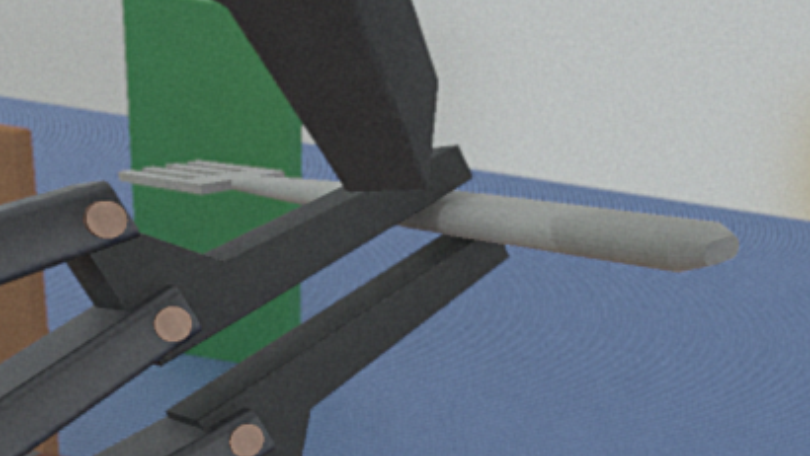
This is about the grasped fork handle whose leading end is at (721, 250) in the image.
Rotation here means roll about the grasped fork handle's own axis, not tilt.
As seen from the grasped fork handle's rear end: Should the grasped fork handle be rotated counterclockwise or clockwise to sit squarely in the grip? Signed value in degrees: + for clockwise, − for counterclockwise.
18
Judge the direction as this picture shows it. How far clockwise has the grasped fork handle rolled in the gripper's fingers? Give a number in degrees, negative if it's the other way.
18
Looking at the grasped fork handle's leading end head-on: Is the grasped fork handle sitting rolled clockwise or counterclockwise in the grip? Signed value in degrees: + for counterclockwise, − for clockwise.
-18
